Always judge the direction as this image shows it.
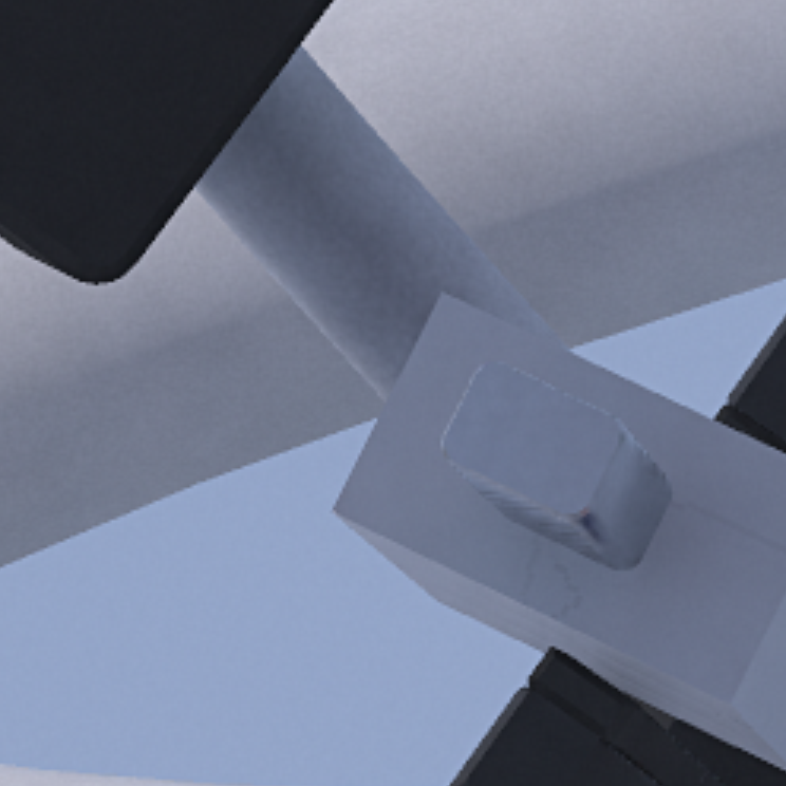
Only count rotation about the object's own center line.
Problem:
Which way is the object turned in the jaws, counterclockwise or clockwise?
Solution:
counterclockwise
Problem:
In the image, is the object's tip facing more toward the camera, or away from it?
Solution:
toward
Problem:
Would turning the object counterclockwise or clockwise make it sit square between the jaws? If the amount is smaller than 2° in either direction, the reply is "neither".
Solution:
clockwise
